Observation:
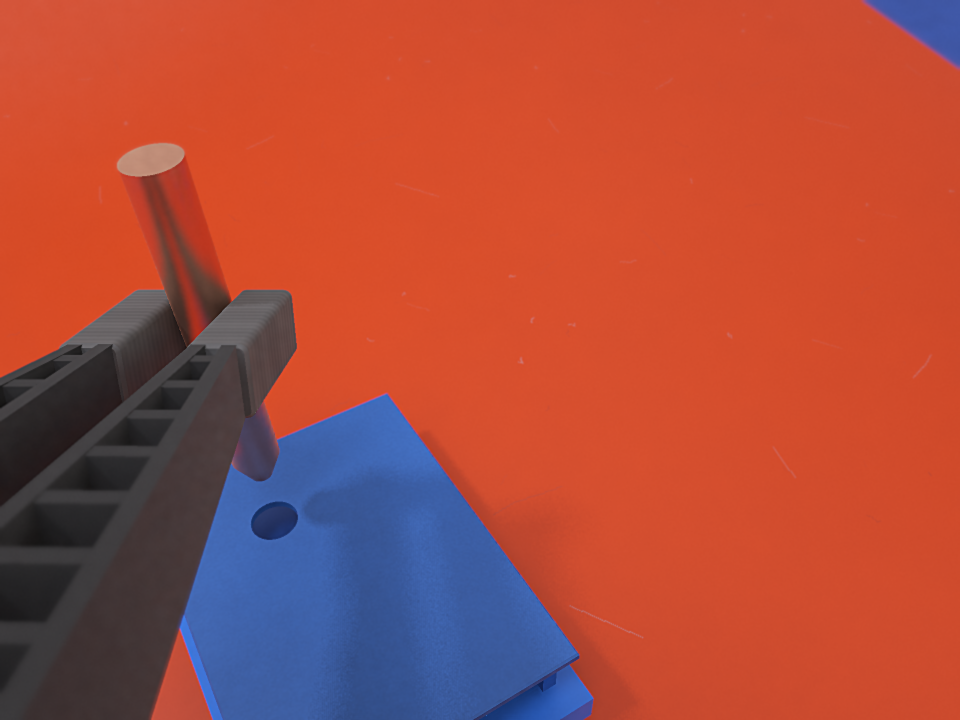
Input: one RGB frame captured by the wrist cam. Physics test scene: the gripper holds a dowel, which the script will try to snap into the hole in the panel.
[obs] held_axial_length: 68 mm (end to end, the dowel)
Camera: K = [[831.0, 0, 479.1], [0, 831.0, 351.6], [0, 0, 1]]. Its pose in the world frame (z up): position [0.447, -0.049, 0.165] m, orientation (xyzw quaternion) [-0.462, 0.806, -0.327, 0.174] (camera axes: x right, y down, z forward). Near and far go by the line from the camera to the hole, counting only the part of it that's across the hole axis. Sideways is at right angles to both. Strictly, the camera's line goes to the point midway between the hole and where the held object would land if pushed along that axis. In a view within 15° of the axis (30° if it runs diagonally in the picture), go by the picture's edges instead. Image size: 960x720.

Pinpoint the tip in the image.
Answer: x=261, y=473

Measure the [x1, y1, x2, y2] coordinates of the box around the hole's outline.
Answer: [250, 501, 298, 539]

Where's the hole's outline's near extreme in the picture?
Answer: x=280, y=538

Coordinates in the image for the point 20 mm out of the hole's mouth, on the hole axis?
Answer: x=254, y=456

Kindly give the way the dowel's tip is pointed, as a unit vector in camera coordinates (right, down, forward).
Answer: [0.05, 0.74, 0.67]

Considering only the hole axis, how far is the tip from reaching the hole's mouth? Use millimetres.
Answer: 13.5 mm

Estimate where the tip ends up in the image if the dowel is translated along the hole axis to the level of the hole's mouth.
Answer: x=274, y=515

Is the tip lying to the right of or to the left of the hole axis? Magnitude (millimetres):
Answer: right, 0.4 mm

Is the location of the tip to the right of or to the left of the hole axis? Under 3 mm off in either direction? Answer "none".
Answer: none

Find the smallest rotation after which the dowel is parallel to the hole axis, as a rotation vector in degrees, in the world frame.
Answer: [1, -1, 0]

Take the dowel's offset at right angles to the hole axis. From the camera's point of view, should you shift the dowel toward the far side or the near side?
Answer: The near side

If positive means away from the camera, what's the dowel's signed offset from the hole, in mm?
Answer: +1.2 mm

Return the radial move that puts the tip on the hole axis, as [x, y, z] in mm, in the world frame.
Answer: [-1.1, 0.5, 0.1]

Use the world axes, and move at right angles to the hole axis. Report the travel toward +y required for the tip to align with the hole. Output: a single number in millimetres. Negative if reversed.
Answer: 0.5

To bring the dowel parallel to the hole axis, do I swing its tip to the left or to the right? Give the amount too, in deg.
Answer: left, 1°

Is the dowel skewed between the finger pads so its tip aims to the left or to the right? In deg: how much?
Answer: right, 2°
